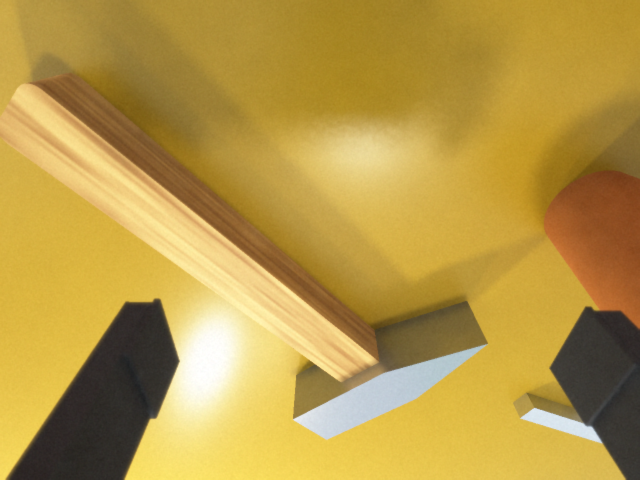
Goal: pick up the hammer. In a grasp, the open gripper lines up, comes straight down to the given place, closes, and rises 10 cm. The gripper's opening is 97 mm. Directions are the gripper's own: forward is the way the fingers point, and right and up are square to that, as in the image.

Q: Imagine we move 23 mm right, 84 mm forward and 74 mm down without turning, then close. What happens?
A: A finger hits the hammer on the way in.
